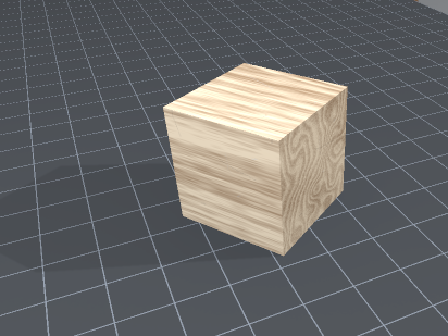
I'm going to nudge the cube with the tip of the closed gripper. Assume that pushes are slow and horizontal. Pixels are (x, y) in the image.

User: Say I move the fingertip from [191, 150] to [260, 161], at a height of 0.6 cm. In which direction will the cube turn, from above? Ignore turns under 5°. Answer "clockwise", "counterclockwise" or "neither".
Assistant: clockwise
